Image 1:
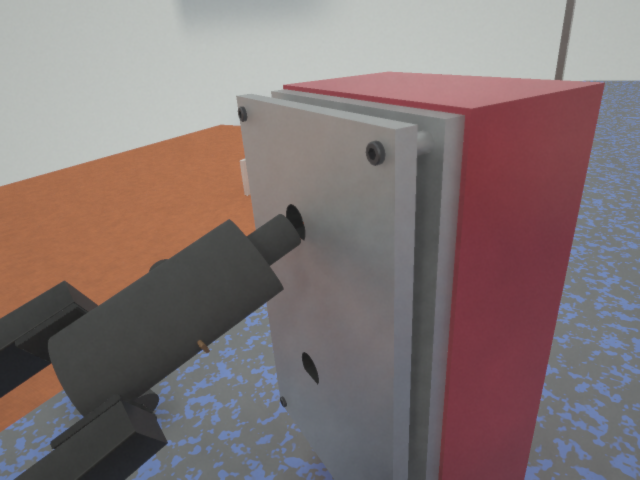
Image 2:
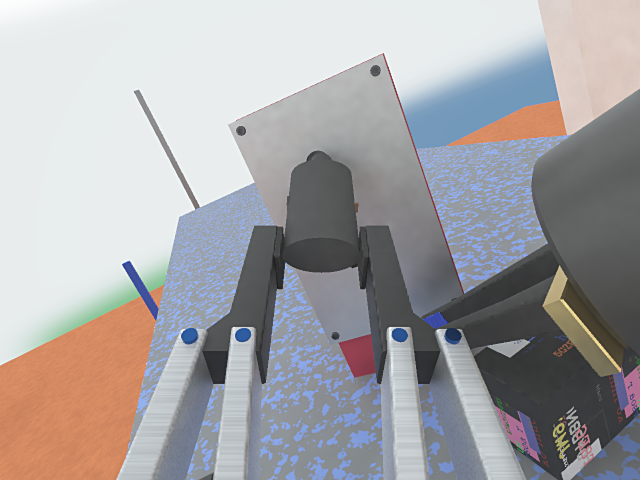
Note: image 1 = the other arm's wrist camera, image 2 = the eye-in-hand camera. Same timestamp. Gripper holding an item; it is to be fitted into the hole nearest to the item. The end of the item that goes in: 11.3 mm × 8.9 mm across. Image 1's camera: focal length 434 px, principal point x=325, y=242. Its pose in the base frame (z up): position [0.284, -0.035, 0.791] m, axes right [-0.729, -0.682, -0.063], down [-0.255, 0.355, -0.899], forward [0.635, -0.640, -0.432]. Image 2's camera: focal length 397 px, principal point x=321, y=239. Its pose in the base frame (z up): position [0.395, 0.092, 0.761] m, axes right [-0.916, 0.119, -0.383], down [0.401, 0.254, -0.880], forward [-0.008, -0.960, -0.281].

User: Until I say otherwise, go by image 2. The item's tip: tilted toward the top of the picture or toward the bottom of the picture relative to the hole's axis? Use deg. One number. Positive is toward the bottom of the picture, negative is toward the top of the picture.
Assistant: -20

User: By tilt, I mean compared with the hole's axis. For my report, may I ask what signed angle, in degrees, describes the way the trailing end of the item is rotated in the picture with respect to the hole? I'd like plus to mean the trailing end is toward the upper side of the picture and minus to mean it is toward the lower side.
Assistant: -20°

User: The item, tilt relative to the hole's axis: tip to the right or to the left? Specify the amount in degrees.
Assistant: Left, 7°

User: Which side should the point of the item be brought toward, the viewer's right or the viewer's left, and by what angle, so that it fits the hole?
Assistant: The viewer's right, 7°

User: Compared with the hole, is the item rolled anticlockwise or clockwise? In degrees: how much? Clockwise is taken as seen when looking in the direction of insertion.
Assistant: Clockwise, 24°

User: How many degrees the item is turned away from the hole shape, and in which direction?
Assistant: 24° clockwise

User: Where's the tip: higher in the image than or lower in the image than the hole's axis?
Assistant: Higher
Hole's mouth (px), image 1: x=295, y=224
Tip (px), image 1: x=290, y=228
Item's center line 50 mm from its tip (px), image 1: x=145, y=330
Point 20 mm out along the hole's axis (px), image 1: x=235, y=241
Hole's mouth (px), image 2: x=318, y=163
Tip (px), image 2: x=321, y=162
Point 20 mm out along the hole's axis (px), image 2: x=312, y=170
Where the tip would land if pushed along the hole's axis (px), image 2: x=322, y=161
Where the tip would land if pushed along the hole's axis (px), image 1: x=298, y=226

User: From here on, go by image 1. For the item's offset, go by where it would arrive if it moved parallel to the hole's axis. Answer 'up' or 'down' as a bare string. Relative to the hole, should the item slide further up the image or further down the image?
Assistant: up
